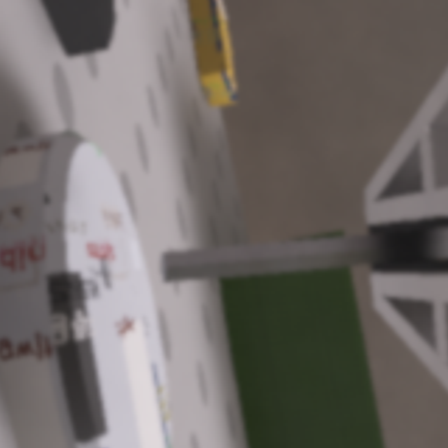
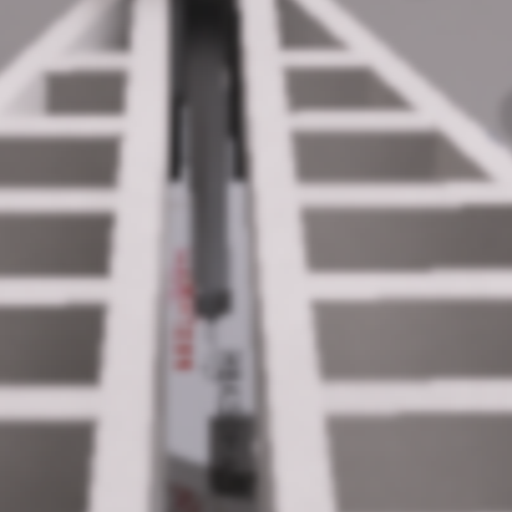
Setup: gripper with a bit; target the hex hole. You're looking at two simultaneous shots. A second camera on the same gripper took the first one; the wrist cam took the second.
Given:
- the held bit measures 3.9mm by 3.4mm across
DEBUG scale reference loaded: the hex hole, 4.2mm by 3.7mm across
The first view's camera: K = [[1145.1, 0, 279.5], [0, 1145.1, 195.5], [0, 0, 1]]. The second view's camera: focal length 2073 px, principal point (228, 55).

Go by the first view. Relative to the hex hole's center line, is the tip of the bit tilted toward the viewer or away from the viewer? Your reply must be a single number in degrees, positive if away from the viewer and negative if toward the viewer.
-12.1

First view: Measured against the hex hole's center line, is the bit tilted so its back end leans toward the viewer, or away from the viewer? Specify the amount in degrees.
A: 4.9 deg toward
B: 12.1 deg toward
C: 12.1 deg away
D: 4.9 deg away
C

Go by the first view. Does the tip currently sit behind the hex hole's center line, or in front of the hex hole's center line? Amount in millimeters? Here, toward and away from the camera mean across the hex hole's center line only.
3 mm in front

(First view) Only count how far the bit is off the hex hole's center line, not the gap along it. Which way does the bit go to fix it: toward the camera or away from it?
Away from the camera, 3 mm.

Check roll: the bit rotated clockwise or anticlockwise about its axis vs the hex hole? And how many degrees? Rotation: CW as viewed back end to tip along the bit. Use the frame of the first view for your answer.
Unclear from this view: somewhere between 14.0 deg clockwise and 21.0 deg anticlockwise. A closer look or another angle would help.

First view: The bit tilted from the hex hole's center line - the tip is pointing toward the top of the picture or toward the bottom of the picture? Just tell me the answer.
Up

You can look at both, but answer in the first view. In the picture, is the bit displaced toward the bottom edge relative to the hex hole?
Yes
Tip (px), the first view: (161, 267)
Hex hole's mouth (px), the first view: (105, 270)
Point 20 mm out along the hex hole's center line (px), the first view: (278, 238)
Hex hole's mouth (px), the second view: (210, 302)
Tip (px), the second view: (210, 281)
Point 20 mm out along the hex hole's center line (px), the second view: (182, 159)
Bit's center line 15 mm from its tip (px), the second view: (207, 144)
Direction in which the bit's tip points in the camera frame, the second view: [0.01, 0.83, 0.55]
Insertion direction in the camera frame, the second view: [0.11, 0.69, 0.71]
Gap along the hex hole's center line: 7 mm
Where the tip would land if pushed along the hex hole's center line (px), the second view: (219, 328)
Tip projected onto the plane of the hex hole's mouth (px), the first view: (101, 278)
